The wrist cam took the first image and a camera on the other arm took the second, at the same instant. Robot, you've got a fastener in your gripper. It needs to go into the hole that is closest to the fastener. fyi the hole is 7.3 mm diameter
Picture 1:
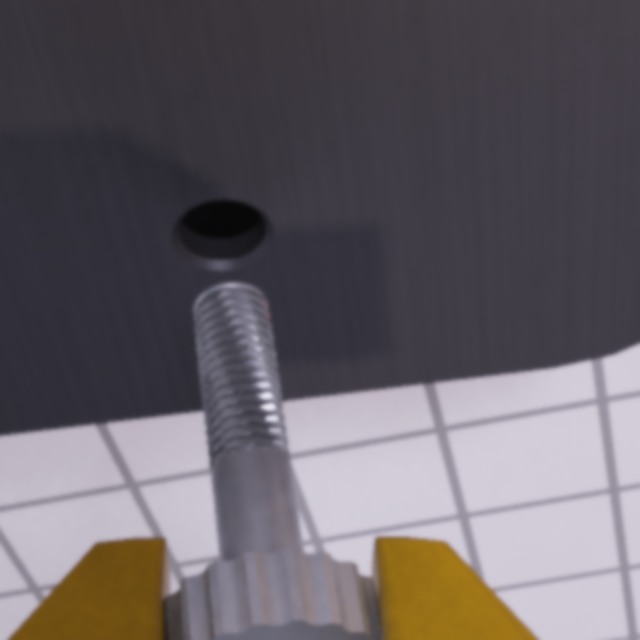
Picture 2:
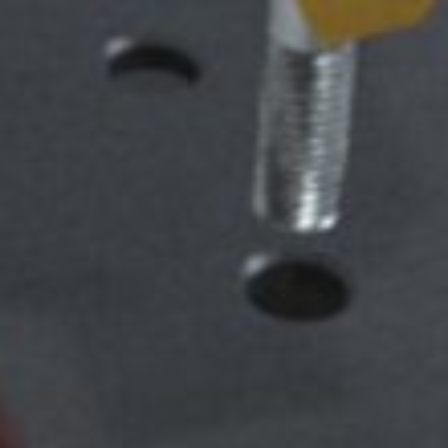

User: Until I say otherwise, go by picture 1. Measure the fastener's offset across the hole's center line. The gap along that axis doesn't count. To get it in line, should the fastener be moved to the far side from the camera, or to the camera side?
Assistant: To the camera side, 0.7 mm.
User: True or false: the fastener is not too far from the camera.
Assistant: False
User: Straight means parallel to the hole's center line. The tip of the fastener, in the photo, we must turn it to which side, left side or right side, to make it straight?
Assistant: right
